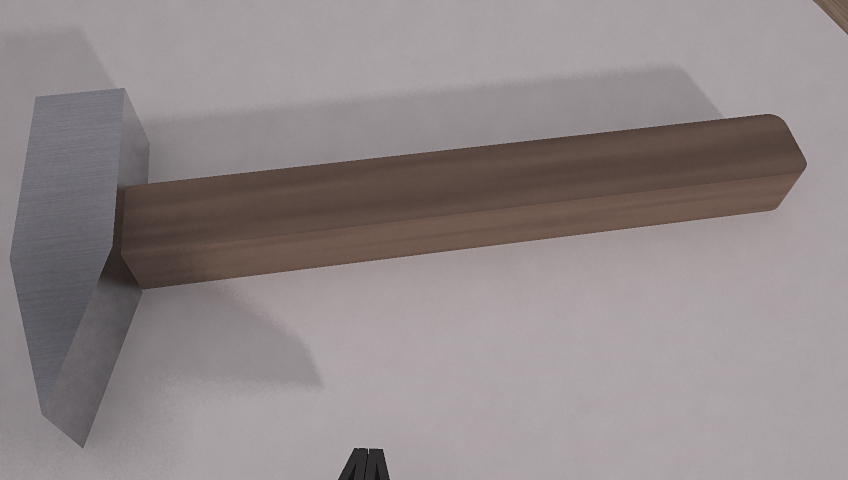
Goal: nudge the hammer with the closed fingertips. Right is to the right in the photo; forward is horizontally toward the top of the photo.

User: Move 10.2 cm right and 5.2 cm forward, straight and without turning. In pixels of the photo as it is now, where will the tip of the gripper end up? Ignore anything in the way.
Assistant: (799, 245)

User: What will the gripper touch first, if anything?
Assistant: Nothing
